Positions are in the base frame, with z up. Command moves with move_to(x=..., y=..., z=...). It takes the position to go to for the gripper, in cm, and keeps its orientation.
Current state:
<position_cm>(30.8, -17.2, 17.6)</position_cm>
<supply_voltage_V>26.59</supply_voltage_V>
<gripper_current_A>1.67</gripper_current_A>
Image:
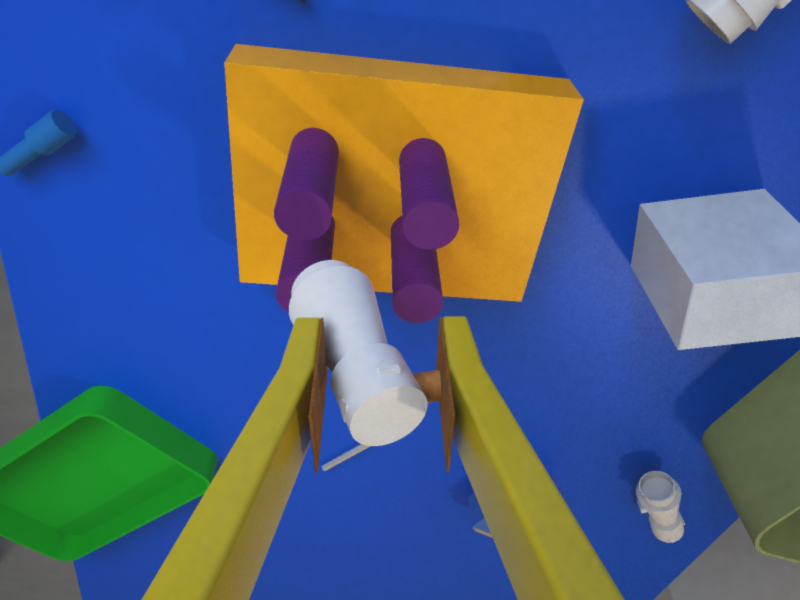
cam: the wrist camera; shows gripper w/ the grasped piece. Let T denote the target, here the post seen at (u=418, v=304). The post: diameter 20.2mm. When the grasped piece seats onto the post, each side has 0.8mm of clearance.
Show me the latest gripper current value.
1.67 A
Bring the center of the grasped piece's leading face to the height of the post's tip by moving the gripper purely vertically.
move_to(x=30.8, y=-17.2, z=15.8)
